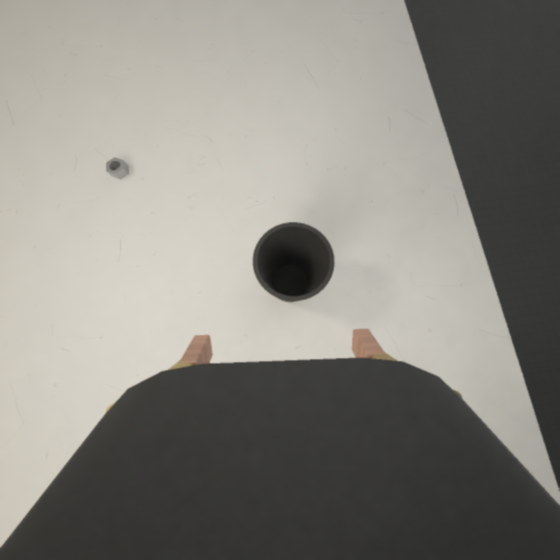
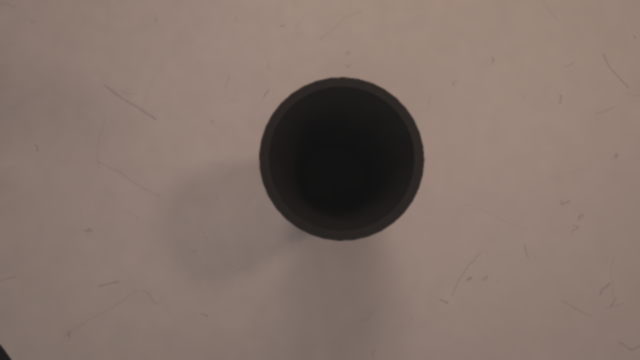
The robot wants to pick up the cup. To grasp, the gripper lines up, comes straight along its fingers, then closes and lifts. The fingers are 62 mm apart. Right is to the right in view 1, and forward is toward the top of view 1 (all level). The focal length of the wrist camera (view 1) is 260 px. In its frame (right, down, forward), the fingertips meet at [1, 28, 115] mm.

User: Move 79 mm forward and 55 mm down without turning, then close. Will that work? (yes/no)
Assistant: no

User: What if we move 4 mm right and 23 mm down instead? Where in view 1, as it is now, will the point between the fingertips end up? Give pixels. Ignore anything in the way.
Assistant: [289, 341]

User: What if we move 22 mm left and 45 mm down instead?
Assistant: [246, 340]
